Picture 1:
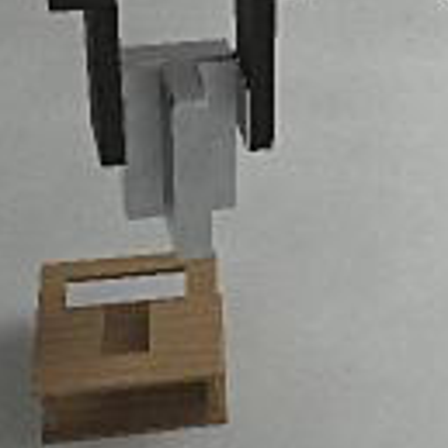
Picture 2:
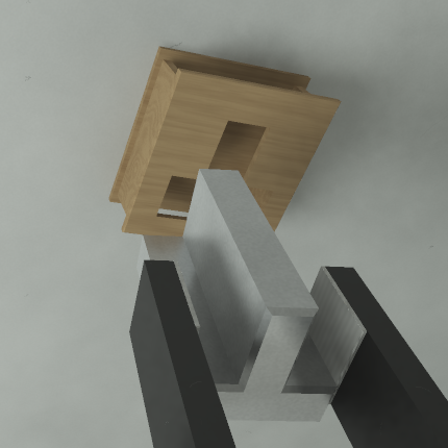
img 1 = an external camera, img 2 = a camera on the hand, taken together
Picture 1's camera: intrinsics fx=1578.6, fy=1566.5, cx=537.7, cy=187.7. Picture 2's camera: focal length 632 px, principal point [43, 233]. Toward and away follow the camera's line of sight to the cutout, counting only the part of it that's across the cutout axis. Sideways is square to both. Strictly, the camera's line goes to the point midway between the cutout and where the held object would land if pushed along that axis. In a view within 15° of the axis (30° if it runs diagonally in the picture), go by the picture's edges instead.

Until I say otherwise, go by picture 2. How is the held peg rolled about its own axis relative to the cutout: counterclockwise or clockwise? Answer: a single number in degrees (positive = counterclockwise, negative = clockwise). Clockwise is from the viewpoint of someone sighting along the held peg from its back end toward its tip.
9

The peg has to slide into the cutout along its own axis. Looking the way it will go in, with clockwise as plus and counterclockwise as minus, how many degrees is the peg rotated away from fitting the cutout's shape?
-9°
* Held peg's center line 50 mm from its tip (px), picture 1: [181, 96]
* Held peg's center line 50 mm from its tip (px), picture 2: [257, 342]

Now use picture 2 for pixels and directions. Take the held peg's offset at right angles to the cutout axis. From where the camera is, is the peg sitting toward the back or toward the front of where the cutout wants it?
front

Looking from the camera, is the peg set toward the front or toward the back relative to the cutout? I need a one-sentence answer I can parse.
It is set toward the front.
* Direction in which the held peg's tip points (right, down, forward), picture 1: [-0.11, 0.80, 0.59]
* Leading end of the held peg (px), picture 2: [203, 219]

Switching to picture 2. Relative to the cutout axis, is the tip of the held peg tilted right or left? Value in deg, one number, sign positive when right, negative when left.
5

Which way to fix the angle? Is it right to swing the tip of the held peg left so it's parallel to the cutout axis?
Yes
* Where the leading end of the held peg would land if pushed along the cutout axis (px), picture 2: [168, 161]
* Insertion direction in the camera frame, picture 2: [-0.13, -0.56, 0.82]
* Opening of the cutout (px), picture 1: [125, 312]
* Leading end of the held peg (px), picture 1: [184, 227]
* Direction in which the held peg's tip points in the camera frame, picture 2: [-0.04, -0.57, 0.82]
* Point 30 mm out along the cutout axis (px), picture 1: [113, 244]
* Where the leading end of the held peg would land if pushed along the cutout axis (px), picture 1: [196, 309]
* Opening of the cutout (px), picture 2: [226, 175]
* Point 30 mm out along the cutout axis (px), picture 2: [262, 223]
